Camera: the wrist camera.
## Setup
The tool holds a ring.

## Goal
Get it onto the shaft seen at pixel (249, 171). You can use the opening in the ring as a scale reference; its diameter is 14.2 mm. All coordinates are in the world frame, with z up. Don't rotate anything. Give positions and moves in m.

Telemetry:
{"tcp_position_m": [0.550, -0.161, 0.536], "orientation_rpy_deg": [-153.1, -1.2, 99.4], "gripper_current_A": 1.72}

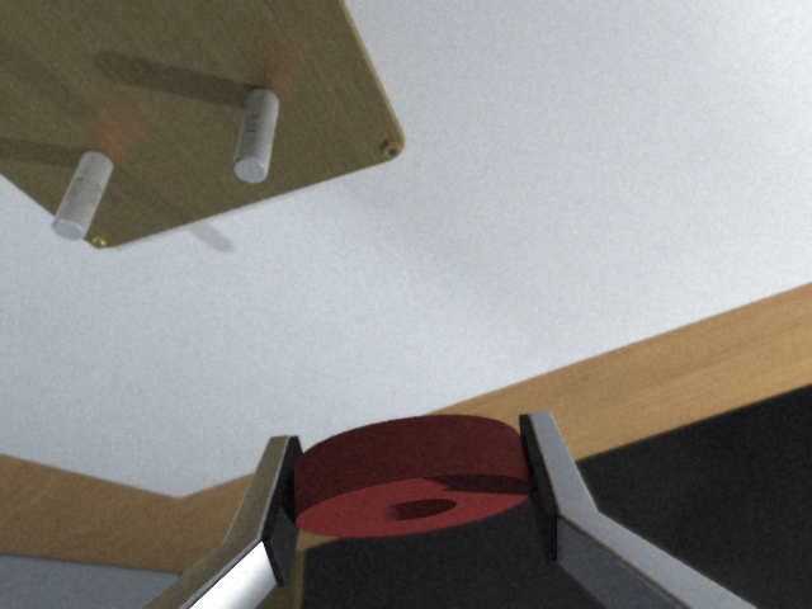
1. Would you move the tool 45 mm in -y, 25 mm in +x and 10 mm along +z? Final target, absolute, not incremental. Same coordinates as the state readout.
[0.575, -0.206, 0.546]
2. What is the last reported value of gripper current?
1.72 A
